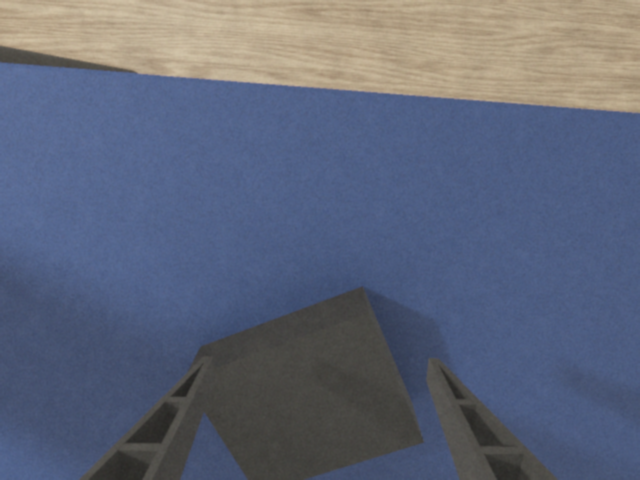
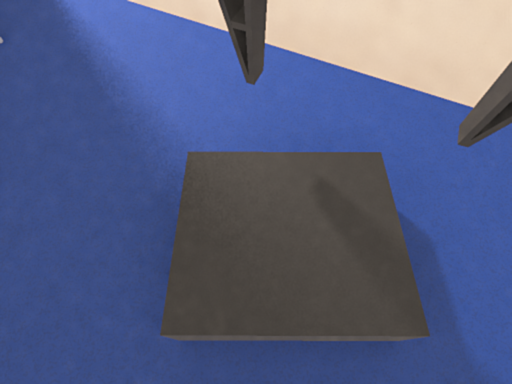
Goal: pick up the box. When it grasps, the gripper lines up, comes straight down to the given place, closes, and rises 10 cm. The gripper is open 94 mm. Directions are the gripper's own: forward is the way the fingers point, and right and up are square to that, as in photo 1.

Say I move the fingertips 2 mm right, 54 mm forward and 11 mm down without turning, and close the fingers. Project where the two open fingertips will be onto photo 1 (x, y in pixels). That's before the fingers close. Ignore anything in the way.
(244, 324) and (406, 325)

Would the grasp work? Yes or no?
No

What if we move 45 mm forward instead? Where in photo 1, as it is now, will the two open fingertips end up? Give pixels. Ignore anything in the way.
(235, 316) and (406, 317)

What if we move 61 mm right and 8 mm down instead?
(353, 383) and (563, 384)

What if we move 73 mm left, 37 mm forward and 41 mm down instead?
(107, 385) and (273, 387)
